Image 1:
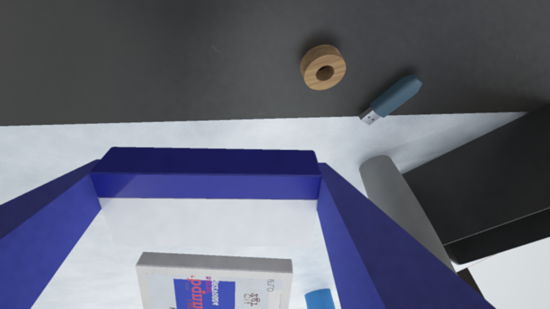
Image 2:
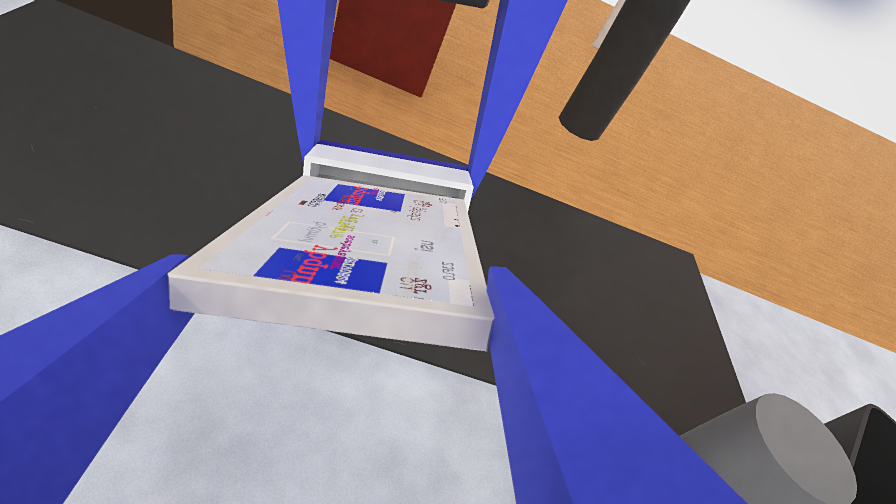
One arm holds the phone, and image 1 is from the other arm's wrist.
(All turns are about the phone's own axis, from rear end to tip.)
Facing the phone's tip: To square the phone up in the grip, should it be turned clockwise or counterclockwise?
Clockwise
